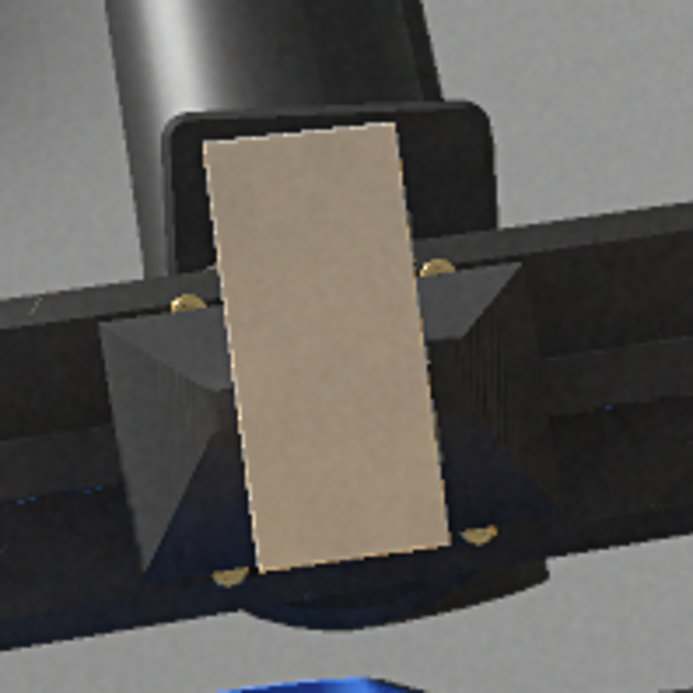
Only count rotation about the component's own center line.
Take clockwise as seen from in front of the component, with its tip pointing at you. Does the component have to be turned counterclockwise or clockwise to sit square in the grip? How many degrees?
Counterclockwise, 1°
